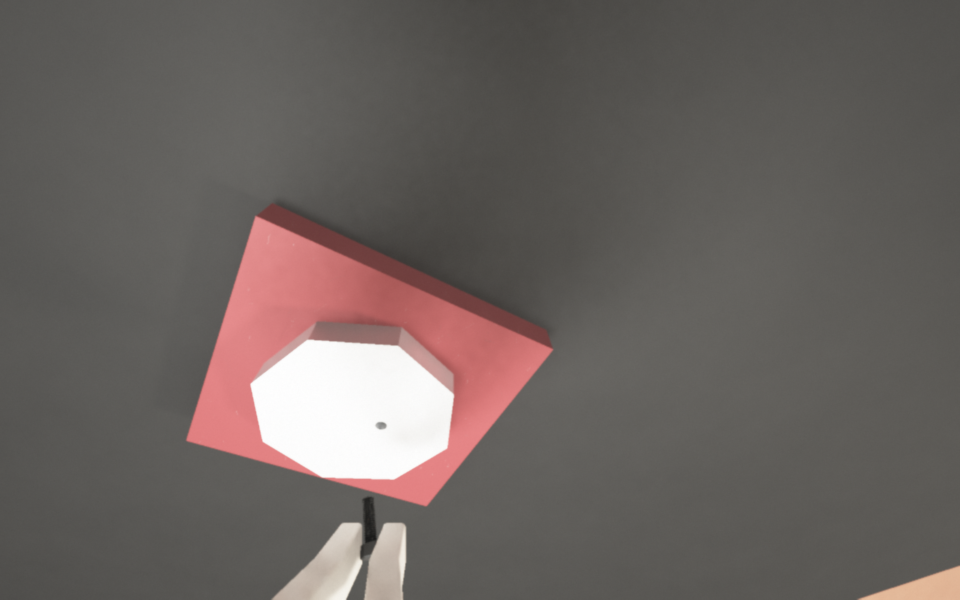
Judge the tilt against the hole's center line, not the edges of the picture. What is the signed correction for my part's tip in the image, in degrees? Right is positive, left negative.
15.1°
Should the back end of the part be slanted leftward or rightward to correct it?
It should be slanted leftward.
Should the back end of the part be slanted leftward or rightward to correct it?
It should be slanted leftward.
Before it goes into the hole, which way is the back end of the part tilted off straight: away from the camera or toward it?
The back end is tilted 15.6° away from the camera.
